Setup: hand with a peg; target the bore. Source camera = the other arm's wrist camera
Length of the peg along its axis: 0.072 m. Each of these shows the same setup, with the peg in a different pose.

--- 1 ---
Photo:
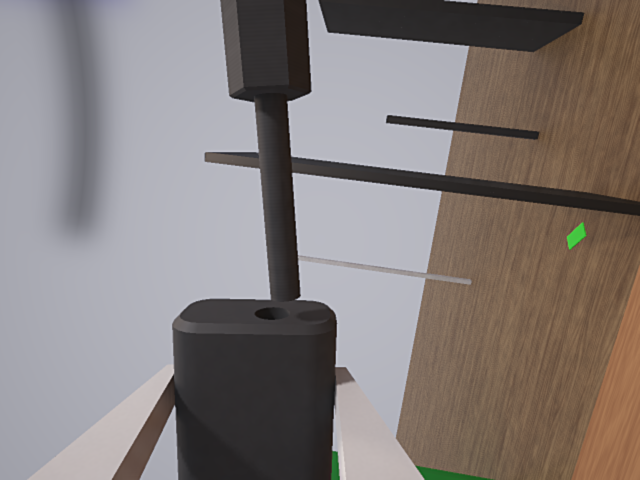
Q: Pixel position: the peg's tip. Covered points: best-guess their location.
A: (285, 296)
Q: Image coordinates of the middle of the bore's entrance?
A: (272, 313)

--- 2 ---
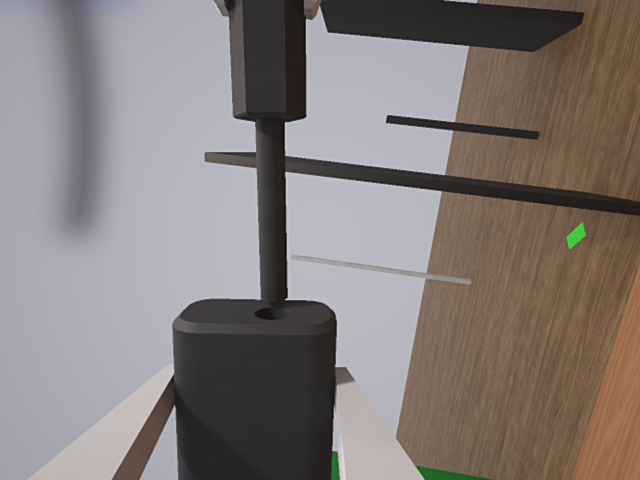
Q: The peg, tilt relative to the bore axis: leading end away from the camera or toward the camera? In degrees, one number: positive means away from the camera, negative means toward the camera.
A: 0.5
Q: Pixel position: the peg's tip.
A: (274, 297)
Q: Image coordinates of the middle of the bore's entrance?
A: (272, 313)

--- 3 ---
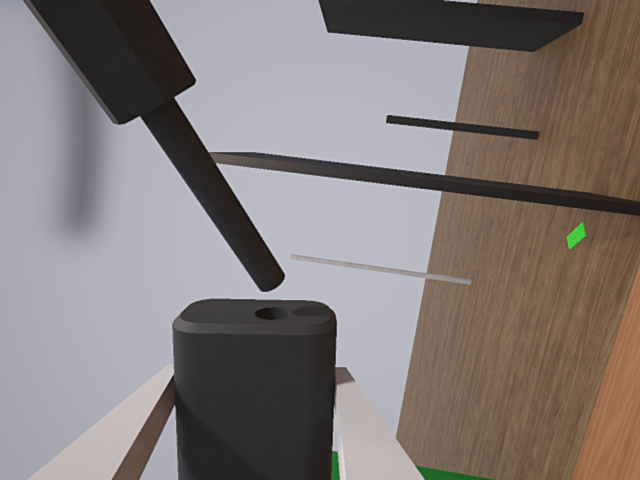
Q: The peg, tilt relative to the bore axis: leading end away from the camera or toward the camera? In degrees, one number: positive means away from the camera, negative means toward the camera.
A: 20.1
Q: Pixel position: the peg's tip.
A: (272, 281)
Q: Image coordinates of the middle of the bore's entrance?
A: (272, 313)

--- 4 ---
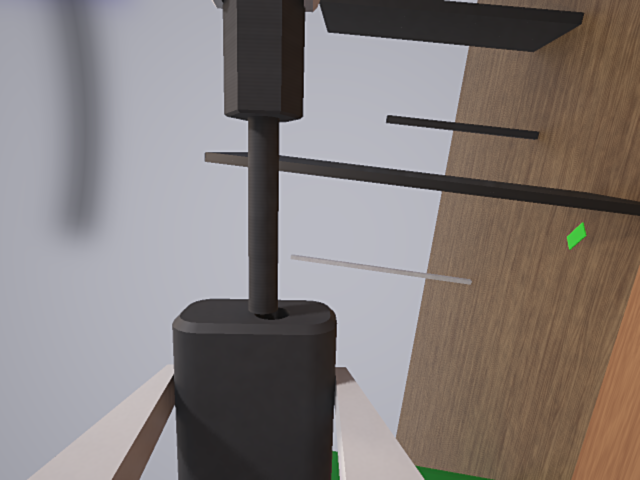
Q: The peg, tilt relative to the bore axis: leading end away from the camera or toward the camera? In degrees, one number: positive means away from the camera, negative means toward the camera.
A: 0.0
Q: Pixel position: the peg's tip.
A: (263, 309)
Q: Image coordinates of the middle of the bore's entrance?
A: (272, 313)

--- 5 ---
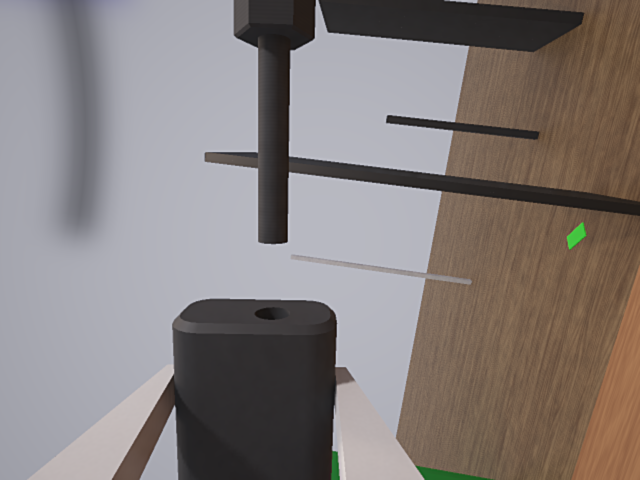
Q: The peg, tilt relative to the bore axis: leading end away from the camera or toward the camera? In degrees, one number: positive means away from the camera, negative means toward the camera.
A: 0.0
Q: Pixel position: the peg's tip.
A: (272, 241)
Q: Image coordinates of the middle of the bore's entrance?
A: (272, 313)
